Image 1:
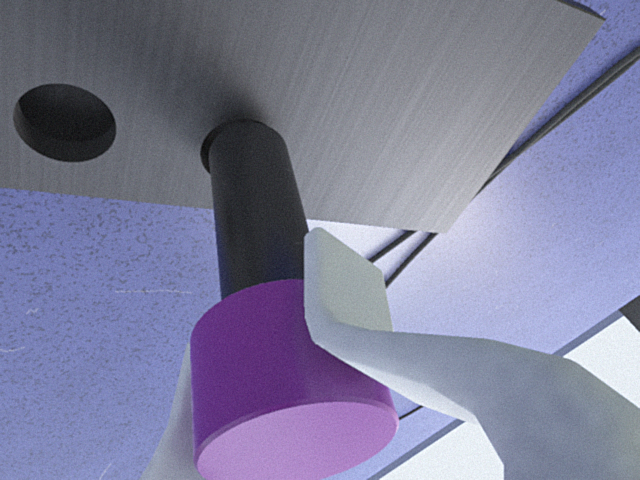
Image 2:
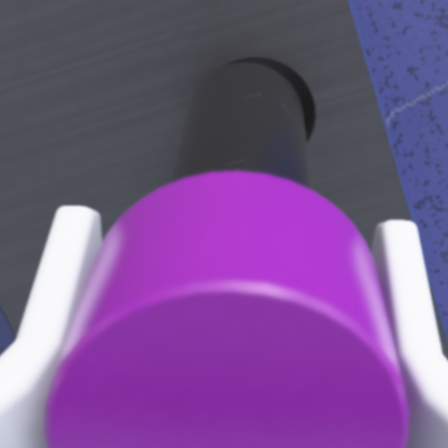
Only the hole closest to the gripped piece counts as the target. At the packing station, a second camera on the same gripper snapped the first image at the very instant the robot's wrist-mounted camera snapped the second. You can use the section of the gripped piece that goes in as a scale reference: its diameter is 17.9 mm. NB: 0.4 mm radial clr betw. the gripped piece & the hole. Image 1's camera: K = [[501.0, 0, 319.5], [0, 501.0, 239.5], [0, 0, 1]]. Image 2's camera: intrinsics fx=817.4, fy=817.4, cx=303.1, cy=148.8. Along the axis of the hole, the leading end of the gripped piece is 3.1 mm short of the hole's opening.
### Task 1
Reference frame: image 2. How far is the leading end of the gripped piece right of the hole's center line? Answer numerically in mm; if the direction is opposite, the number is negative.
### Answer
-1.8

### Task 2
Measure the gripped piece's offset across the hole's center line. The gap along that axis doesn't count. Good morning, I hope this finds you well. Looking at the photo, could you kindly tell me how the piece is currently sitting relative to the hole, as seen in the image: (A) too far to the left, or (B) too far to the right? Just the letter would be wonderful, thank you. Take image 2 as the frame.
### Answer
A
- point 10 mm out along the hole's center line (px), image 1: x=248, y=180
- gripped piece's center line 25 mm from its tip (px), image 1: x=262, y=234

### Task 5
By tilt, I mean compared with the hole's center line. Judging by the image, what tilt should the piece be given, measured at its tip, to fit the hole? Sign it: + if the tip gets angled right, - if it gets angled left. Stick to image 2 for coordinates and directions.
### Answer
1.6°

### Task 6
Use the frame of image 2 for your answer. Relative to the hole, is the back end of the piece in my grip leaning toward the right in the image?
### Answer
Yes
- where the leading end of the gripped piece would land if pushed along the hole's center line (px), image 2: x=245, y=111
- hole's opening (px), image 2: x=256, y=114
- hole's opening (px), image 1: x=240, y=152
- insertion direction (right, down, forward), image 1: [-0.26, -0.72, 0.65]
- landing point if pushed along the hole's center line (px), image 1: x=246, y=148

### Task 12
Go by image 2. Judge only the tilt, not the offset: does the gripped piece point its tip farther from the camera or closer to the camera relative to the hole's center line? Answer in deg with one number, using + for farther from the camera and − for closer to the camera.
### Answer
-3.3

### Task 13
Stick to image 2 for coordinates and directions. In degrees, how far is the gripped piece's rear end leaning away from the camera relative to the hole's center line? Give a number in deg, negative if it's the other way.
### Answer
+3.3
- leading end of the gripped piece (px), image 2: x=244, y=118
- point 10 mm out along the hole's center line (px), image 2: x=254, y=136
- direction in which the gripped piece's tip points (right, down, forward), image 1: [-0.20, -0.71, 0.67]
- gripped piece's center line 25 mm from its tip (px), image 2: x=240, y=192
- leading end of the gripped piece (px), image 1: x=249, y=156
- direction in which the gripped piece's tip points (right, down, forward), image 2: [-0.05, -0.41, 0.91]

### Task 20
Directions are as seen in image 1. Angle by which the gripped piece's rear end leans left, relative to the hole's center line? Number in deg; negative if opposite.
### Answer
+3.3

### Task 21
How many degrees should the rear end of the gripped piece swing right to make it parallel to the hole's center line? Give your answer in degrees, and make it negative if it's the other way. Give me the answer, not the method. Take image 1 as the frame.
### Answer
+3.3
